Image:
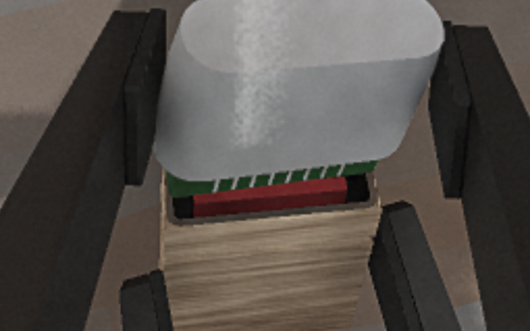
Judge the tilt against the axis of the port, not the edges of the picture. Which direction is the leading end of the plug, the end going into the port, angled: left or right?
left
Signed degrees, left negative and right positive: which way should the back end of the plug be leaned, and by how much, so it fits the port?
-7°
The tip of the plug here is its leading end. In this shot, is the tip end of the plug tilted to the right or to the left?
It's tilted to the left.
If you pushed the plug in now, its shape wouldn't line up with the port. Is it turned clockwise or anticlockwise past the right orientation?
It's turned anticlockwise past it.
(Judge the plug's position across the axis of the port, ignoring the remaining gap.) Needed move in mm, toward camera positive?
-6.1 mm
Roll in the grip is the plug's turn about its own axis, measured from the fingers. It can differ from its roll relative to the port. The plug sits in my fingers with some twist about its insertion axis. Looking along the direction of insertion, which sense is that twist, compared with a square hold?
Counterclockwise
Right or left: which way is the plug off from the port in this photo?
It's off to the left.
